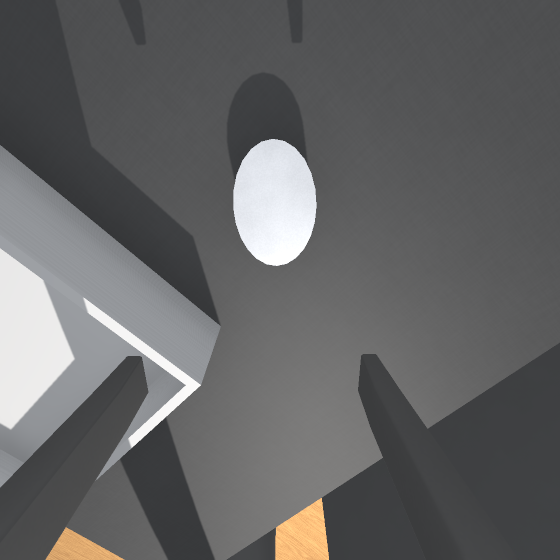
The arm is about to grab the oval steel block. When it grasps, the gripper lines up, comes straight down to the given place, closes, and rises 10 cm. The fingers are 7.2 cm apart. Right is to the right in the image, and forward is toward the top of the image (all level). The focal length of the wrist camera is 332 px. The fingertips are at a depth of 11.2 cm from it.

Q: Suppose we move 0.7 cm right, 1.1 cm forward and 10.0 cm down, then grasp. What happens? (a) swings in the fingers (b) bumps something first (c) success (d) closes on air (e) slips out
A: e

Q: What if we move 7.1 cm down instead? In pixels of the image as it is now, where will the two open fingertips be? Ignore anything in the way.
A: (195, 292) and (329, 291)

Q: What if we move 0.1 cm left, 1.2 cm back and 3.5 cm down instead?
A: (176, 349) and (337, 347)

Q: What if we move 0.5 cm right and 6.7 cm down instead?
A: (202, 295) and (339, 294)

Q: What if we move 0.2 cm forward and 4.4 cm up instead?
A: (63, 498) and (407, 496)

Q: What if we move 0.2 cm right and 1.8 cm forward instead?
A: (142, 329) and (369, 327)

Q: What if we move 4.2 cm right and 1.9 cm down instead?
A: (271, 345) and (456, 343)

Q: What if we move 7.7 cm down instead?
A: (198, 288) and (328, 286)
